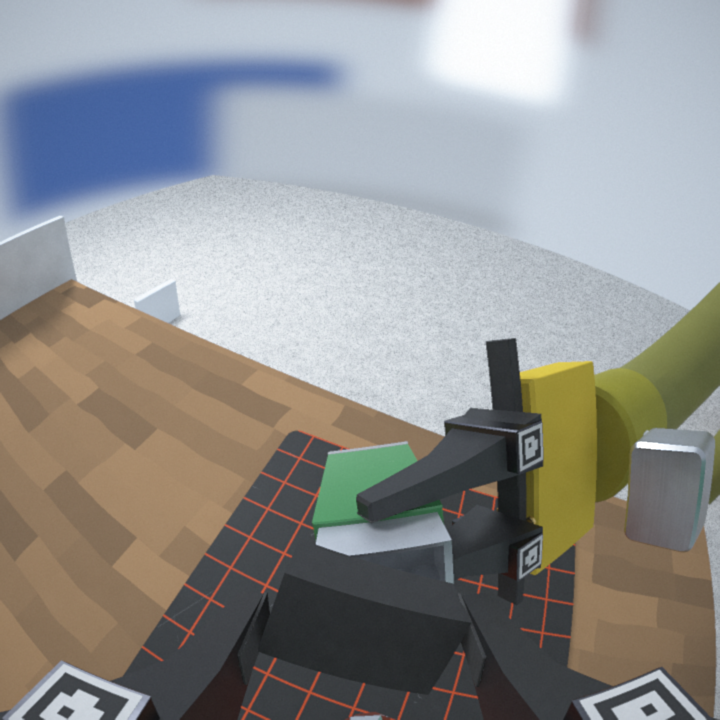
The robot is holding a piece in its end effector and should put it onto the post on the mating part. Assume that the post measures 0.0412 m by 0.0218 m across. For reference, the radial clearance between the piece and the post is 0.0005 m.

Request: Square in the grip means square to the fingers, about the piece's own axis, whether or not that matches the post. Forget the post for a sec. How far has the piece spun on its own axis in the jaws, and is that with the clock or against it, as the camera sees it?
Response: 19 degrees with the clock

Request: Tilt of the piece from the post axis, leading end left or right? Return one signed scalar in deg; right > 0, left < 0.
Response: +1

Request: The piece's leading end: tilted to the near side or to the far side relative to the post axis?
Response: Far side

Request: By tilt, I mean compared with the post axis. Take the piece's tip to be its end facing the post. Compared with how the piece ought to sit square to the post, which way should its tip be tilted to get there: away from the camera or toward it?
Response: Toward it

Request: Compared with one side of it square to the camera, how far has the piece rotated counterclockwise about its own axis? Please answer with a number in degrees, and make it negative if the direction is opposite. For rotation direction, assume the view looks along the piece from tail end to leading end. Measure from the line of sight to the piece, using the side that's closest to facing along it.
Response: -19

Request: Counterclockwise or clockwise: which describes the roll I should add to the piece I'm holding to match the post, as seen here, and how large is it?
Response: Counterclockwise, 27°.

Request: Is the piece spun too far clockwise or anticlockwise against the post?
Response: clockwise
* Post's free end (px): (386, 580)
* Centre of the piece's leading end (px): (362, 600)
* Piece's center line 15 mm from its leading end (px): (362, 629)
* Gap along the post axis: 8.3 mm
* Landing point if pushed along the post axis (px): (361, 584)
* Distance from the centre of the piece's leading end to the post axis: 7.5 mm
